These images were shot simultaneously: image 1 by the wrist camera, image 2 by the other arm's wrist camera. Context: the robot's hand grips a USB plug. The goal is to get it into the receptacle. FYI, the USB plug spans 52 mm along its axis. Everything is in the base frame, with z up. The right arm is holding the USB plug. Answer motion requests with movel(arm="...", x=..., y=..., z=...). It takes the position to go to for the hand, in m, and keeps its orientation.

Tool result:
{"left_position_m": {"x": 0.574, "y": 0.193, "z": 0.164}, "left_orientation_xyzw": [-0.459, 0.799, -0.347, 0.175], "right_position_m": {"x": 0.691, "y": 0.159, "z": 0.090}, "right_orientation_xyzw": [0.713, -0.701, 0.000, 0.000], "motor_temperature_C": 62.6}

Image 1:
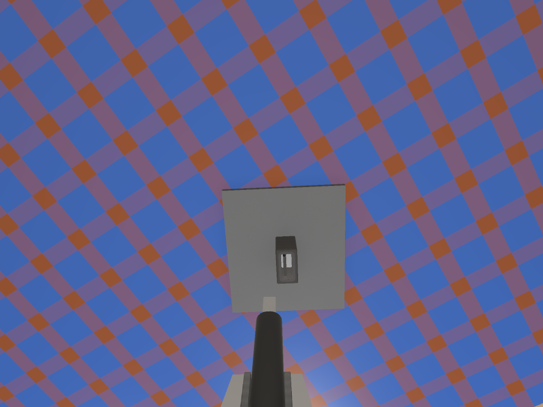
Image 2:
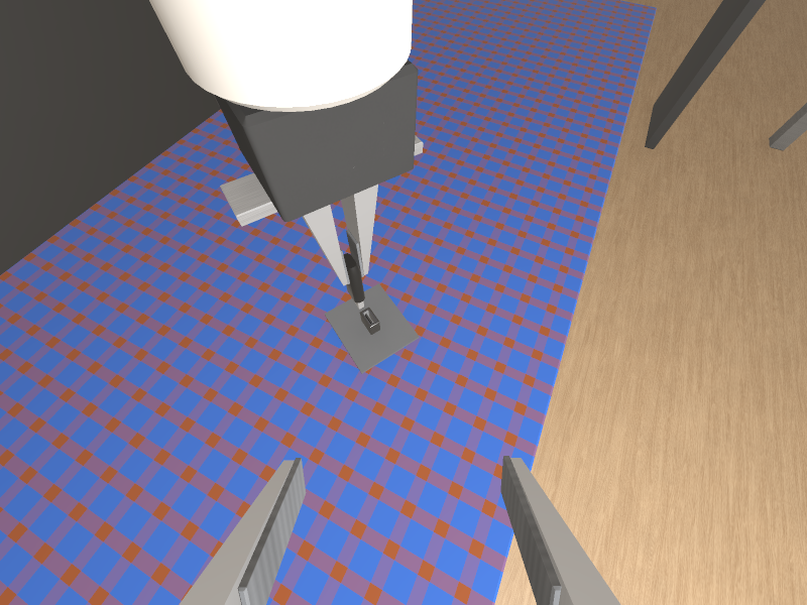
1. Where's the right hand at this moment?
{"x": 0.691, "y": 0.159, "z": 0.090}
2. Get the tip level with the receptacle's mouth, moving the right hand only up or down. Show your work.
Now at {"x": 0.691, "y": 0.159, "z": 0.090}
Move by {"x": 0.000, "y": 0.000, "z": -0.034}
x: 0.691 + 0.000 = 0.691
y: 0.159 + 0.000 = 0.159
z: 0.090 - 0.034 = 0.056
Answer: movel(arm="right", x=0.691, y=0.159, z=0.056)
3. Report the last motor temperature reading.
62.6 C
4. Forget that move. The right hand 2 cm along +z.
movel(arm="right", x=0.691, y=0.159, z=0.110)
